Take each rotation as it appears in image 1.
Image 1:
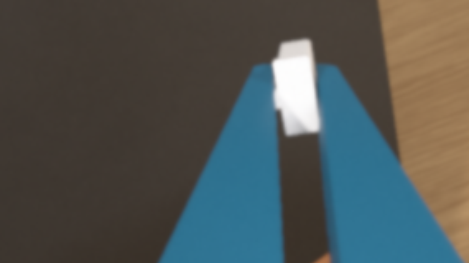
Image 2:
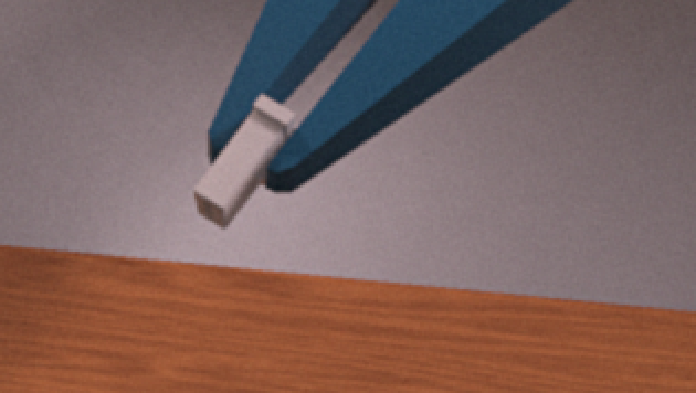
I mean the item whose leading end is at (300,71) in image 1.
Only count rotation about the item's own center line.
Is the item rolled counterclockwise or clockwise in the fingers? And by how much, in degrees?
10° counterclockwise
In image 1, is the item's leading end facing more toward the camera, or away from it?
away
